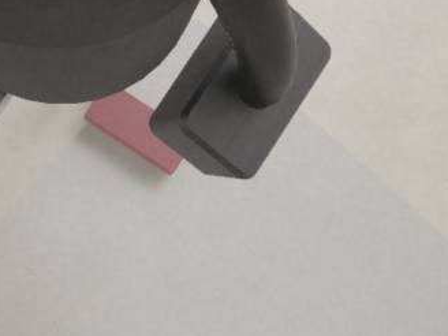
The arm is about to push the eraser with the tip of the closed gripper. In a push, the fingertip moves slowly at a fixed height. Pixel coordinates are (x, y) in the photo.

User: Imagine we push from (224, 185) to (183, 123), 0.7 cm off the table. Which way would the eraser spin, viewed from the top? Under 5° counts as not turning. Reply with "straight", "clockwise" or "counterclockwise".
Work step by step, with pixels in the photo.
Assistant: In the photo, it goes mostly up.
The center of mass is at (139, 128).
The push's line passes right of the center of mass.
Pushing up, right of the center of mass, turns it counterclockwise.
Answer: counterclockwise
